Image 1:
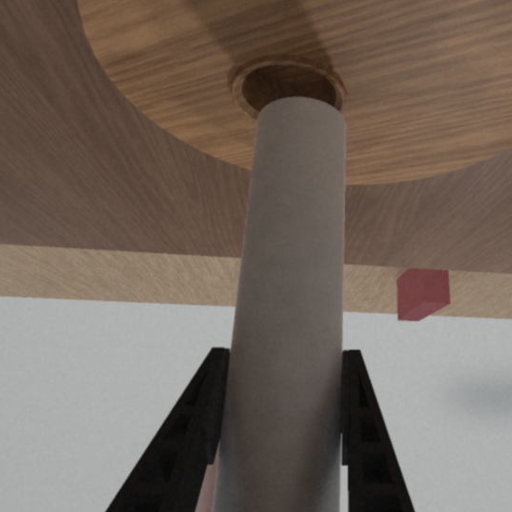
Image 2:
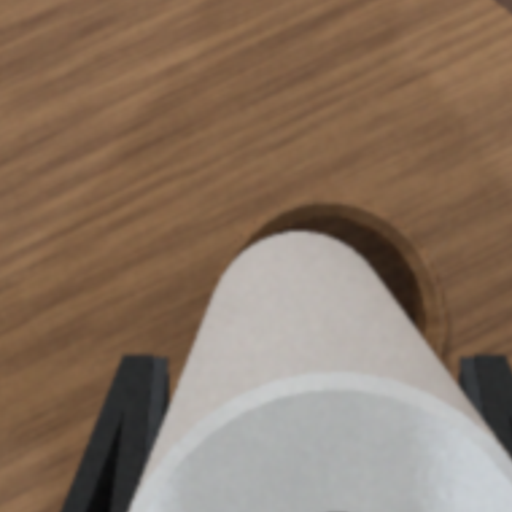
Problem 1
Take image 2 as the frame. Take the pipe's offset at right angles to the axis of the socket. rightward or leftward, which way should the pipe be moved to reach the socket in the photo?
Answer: rightward

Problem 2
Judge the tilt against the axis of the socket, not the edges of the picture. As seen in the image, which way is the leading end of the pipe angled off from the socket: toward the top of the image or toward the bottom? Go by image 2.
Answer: top

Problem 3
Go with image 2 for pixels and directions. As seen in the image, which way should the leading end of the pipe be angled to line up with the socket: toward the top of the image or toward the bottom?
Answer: bottom

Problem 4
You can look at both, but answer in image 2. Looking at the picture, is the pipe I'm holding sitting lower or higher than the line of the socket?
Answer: lower
